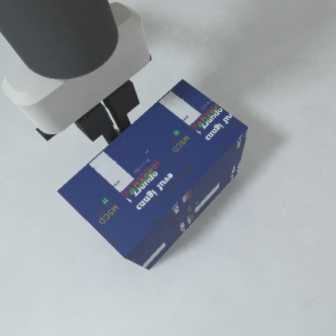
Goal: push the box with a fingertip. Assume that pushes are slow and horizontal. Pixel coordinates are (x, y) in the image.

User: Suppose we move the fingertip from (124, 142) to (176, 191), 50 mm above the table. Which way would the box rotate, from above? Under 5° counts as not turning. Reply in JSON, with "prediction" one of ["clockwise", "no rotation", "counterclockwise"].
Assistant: {"prediction": "no rotation"}
